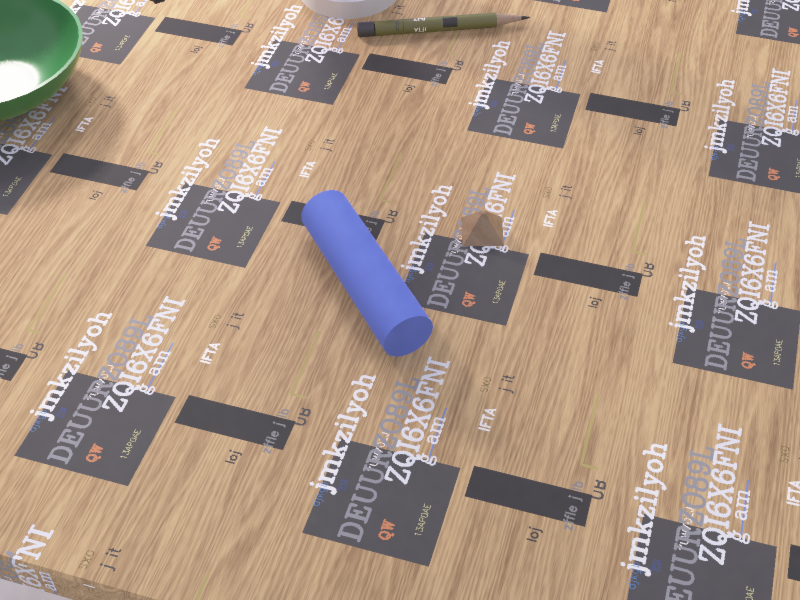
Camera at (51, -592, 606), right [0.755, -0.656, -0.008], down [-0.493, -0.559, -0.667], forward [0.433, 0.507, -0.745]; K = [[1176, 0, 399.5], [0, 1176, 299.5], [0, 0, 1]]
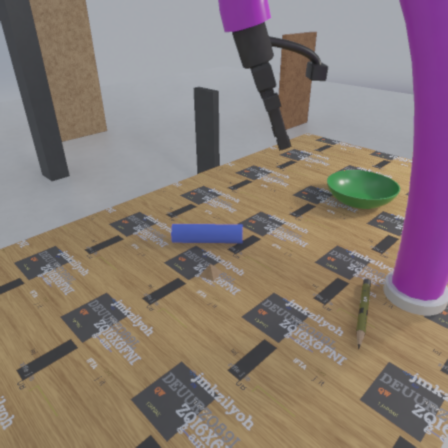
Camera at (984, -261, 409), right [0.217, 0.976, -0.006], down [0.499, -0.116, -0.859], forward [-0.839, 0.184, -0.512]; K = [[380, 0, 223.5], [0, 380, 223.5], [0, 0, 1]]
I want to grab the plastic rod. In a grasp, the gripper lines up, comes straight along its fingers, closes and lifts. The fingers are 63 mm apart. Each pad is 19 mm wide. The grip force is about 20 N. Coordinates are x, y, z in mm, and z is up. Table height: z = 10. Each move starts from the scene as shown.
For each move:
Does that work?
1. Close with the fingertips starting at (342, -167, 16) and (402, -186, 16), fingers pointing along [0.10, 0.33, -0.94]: Yes
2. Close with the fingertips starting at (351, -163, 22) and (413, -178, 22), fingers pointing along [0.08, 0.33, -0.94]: Yes
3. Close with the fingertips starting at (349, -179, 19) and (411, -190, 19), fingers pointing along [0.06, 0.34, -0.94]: Yes
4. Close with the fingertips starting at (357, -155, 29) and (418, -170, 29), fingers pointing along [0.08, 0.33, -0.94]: Yes
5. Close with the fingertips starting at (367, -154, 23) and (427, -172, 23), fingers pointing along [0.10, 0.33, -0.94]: Yes
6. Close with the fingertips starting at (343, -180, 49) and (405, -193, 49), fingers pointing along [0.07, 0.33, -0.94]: No
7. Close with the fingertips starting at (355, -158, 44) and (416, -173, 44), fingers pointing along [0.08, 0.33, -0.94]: No
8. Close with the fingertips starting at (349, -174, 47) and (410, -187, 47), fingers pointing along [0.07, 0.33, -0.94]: No
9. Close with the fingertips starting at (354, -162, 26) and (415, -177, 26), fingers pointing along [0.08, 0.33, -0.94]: Yes
